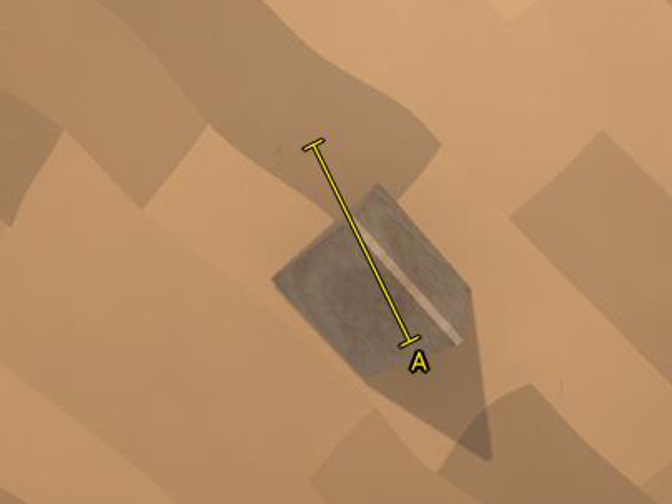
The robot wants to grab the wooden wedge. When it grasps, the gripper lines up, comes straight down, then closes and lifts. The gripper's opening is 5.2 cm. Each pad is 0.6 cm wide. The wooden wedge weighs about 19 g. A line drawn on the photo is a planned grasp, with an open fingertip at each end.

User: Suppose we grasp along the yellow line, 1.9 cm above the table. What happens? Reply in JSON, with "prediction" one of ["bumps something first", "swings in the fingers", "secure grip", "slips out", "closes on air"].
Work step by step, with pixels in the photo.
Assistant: Open fingertips: (313, 144) and (409, 341)
Way in: a finger hits the wooden wedge at (415, 351).
Answer: {"prediction": "bumps something first"}
